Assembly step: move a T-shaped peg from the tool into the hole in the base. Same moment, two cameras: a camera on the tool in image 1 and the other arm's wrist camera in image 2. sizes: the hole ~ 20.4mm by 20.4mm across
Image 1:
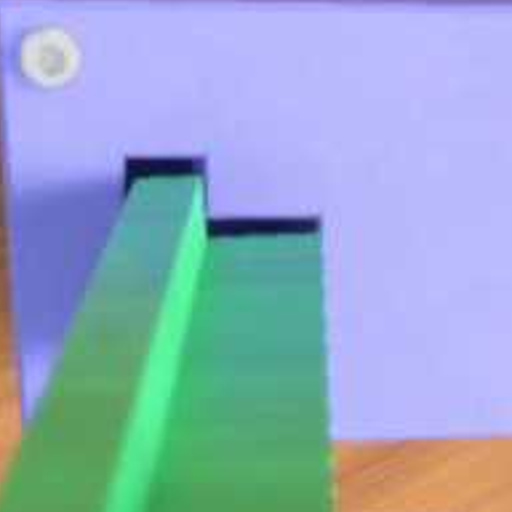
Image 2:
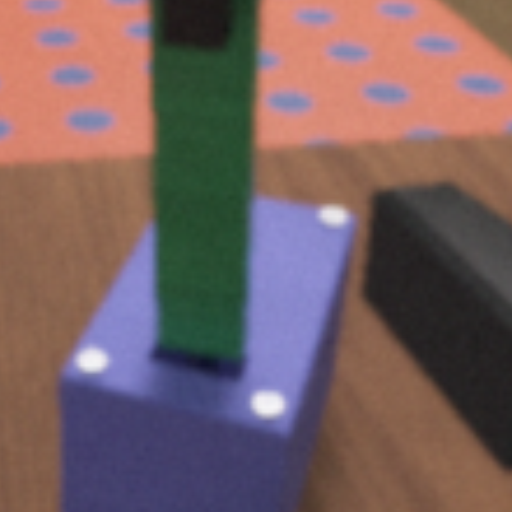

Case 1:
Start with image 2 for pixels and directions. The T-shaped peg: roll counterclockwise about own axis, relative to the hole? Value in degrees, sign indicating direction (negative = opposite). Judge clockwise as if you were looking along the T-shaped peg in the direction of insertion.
3.6

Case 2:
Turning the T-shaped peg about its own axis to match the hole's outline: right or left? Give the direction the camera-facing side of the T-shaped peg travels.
Left

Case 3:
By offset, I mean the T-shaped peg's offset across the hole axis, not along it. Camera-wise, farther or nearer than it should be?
Farther

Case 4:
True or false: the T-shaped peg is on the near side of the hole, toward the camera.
False

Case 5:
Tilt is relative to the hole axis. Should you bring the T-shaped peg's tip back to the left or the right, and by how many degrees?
The left, 2.2°

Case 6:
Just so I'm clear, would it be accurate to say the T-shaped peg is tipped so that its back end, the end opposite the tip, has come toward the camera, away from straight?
Yes

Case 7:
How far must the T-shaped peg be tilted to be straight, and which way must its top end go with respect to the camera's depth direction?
6.2 degrees, top end away from the camera
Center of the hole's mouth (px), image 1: (223, 252)
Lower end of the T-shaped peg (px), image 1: (234, 261)
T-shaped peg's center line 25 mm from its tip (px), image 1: (223, 333)
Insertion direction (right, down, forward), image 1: [-0.17, -0.40, 0.90]
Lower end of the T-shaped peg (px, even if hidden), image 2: (207, 326)
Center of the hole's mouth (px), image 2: (205, 340)
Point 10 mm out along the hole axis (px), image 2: (208, 304)
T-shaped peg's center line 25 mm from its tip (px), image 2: (209, 238)
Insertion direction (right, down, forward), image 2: [0.02, 0.85, 0.52]
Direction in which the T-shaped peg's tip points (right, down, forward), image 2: [0.08, 0.80, 0.60]
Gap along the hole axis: 3.3 mm
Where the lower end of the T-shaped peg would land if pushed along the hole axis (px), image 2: (207, 338)
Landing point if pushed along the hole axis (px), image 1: (232, 252)

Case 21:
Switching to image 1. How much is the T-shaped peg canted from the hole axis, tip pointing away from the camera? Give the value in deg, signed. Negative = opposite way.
2.3

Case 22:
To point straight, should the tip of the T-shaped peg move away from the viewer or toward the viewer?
toward

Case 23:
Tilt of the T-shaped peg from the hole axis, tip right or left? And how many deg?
6.2° right

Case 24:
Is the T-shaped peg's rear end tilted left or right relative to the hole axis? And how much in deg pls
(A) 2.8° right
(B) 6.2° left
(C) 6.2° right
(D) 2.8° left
B
